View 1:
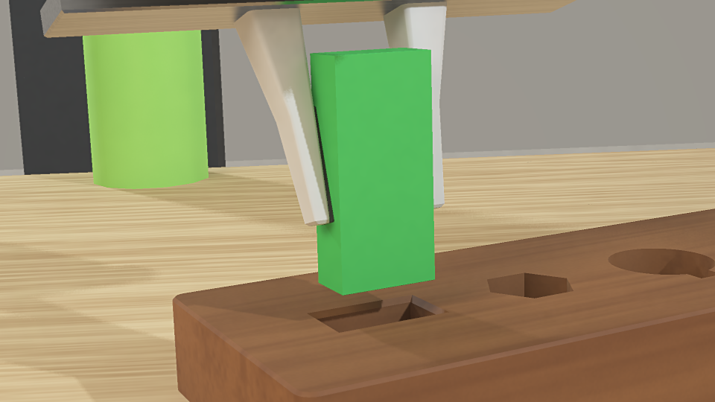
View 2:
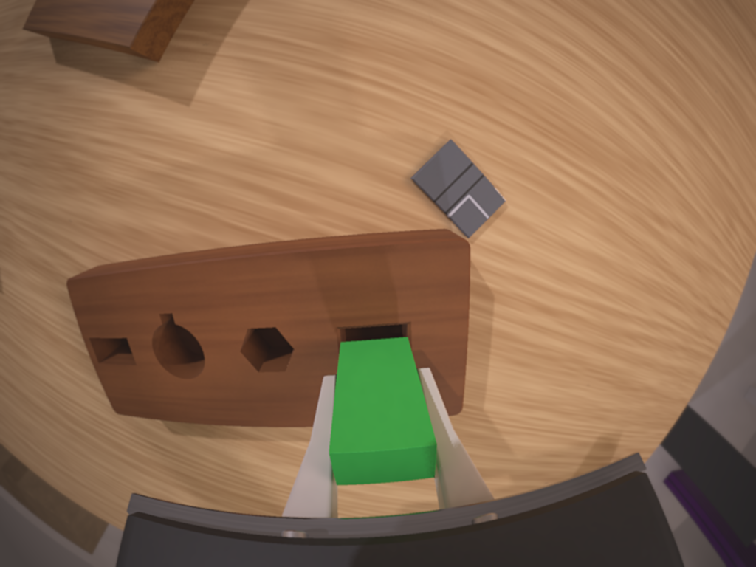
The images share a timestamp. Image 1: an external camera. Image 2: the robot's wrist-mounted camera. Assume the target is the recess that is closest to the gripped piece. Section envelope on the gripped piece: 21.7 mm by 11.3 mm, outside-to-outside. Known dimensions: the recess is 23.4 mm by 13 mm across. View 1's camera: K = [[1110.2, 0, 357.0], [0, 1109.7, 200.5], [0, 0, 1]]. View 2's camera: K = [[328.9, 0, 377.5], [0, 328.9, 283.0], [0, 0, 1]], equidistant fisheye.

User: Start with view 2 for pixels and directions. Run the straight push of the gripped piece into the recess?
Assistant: Yes. It's lined up and straight, so push it straight in.
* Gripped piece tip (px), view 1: x=376, y=281
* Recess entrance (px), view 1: x=377, y=312
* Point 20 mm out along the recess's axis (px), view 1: x=375, y=220
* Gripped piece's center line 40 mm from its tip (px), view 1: x=371, y=91
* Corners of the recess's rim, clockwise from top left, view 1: x=314, y=313, x=410, y=296, x=441, y=311, x=341, y=330
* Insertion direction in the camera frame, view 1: [0.03, 0.98, 0.20]
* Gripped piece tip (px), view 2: x=375, y=354
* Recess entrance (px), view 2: x=374, y=344
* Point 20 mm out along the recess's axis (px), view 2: x=377, y=376
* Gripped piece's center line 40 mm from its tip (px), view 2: x=382, y=441
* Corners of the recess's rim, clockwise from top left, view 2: x=339, y=330, x=407, y=325, x=408, y=357, x=343, y=362
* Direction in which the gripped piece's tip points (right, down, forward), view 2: [-0.05, -0.31, 0.95]
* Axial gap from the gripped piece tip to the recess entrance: 6.8 mm
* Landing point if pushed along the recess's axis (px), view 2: x=374, y=345
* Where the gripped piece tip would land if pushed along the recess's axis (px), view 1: x=377, y=312
